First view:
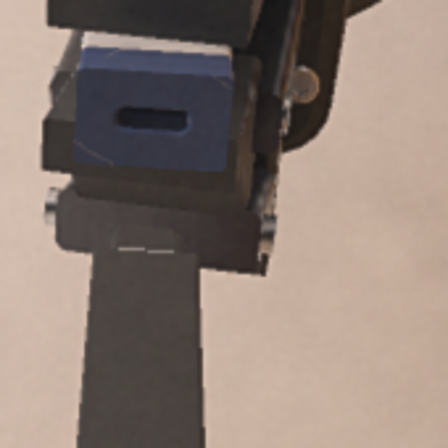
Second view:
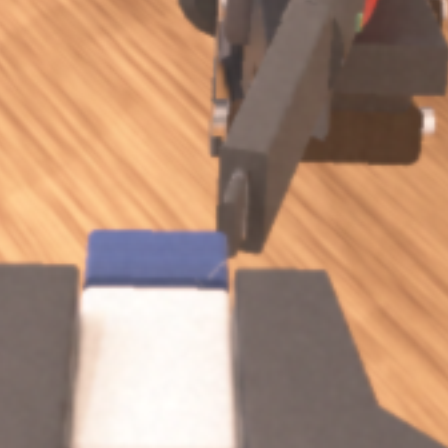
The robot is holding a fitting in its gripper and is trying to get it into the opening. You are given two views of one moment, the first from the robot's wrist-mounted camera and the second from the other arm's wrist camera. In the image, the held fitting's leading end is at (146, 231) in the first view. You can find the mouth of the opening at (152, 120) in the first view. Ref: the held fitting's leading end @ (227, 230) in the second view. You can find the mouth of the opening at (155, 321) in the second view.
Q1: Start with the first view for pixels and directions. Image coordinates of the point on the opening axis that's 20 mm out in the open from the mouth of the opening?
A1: (147, 213)
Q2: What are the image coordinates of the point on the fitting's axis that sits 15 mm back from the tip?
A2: (142, 352)
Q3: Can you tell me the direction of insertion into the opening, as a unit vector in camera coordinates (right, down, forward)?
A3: [0.06, -0.45, 0.89]
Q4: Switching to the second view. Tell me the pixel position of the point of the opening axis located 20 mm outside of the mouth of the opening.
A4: (158, 179)
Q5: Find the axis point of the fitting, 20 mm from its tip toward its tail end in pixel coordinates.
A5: (276, 121)
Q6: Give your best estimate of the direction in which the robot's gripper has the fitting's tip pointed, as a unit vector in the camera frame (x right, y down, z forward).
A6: [-0.25, 0.26, -0.93]
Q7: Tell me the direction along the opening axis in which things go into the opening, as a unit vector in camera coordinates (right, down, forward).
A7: [-0.01, 0.29, -0.96]
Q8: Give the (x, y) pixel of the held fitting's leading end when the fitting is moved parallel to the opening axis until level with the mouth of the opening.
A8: (233, 323)
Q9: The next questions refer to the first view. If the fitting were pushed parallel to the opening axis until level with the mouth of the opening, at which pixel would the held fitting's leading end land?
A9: (149, 173)
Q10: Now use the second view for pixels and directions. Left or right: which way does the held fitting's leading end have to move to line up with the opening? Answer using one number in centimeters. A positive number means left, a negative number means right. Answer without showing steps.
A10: 0.53
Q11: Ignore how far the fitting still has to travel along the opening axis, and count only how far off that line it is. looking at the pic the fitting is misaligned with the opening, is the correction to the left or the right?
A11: to the left
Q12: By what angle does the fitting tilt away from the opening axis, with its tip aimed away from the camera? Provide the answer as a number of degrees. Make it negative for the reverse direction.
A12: -2
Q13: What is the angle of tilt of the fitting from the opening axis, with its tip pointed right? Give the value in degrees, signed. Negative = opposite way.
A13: -14
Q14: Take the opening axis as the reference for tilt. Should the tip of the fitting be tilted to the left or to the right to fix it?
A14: The tip should be tilted to the right.
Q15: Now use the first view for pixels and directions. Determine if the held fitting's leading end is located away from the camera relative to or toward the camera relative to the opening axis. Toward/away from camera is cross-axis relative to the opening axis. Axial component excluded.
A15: away
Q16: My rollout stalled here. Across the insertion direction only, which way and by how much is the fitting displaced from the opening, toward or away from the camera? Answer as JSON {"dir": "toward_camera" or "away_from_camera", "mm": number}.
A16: {"dir": "away_from_camera", "mm": 5.3}
